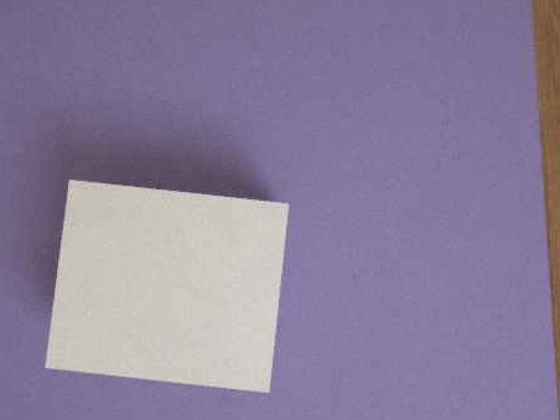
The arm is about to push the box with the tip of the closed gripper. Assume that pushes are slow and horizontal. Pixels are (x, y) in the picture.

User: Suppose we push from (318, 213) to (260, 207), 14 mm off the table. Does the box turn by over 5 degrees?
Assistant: Yes
